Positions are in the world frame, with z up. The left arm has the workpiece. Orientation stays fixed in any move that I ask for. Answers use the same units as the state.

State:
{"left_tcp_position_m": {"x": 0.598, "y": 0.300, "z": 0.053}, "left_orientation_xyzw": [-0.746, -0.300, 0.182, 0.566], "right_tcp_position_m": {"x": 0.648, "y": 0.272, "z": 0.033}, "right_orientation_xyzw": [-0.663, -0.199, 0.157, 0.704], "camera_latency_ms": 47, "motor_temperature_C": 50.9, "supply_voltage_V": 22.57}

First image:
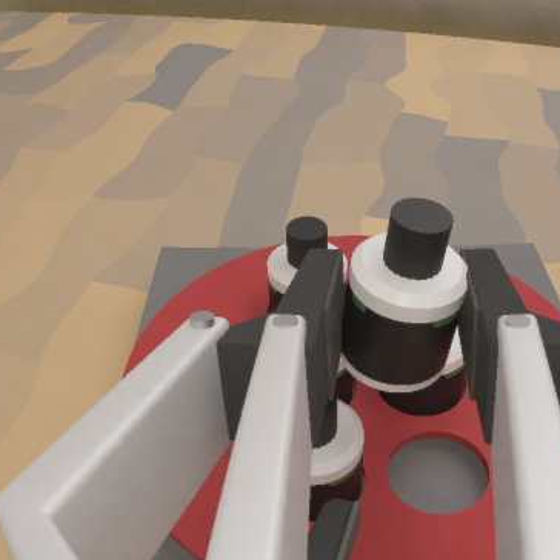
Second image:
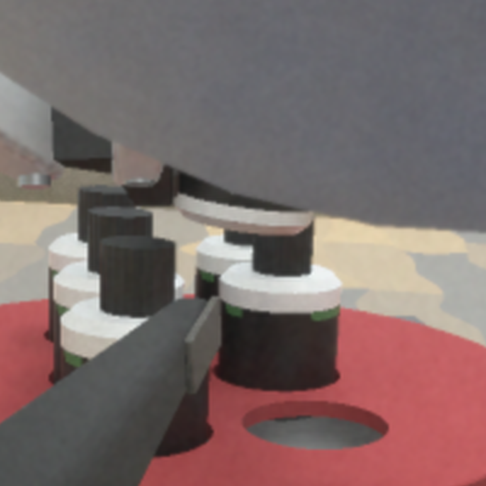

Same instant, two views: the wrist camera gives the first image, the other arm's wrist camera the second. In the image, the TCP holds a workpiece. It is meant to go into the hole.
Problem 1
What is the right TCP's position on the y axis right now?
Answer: 0.272 m
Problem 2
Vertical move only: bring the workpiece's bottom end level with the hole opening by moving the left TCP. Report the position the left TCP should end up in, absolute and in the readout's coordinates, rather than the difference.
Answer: {"x": 0.598, "y": 0.300, "z": 0.016}
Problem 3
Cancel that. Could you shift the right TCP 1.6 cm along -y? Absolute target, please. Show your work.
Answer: Now at {"x": 0.648, "y": 0.272, "z": 0.033}
Move by {"x": 0.000, "y": -0.016, "z": 0.000}
x: 0.648 + 0.000 = 0.648
y: 0.272 - 0.016 = 0.256
z: 0.033 + 0.000 = 0.033
Answer: {"x": 0.648, "y": 0.256, "z": 0.033}
